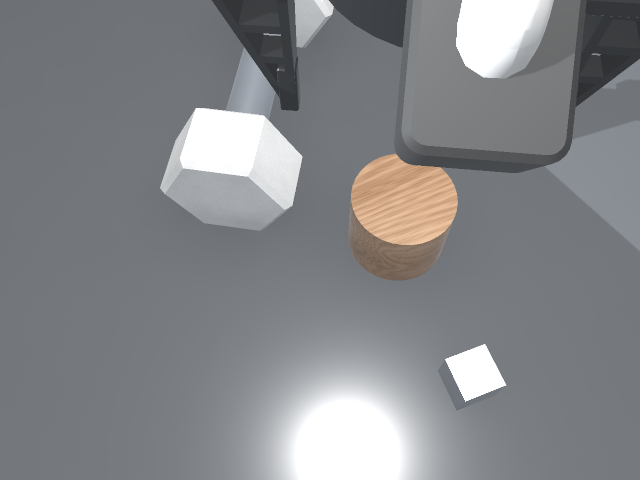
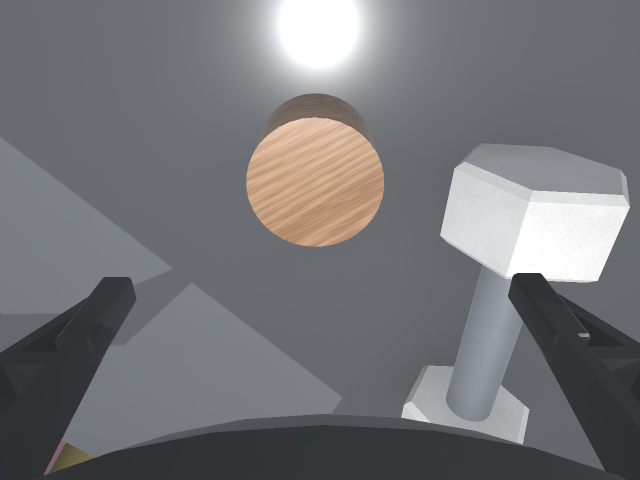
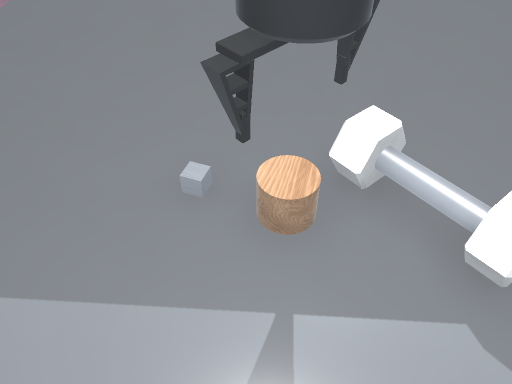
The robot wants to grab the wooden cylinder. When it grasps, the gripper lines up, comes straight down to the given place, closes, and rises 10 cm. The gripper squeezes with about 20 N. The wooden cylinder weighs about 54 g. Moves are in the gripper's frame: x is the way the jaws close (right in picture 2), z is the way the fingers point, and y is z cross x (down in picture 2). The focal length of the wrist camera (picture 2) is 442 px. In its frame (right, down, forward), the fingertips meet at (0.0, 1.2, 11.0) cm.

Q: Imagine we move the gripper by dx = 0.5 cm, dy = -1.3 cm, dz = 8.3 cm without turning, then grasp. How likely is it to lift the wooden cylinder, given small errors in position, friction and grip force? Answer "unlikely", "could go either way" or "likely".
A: could go either way

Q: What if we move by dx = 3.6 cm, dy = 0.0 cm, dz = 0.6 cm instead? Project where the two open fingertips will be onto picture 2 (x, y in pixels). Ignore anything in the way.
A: (282, 273) and (639, 269)

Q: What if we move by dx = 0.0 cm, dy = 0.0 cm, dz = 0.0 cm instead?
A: (136, 288) and (511, 285)

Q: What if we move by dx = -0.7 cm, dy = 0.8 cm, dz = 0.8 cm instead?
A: (127, 295) and (468, 292)

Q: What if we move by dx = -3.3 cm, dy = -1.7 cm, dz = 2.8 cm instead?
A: (42, 184) and (368, 181)
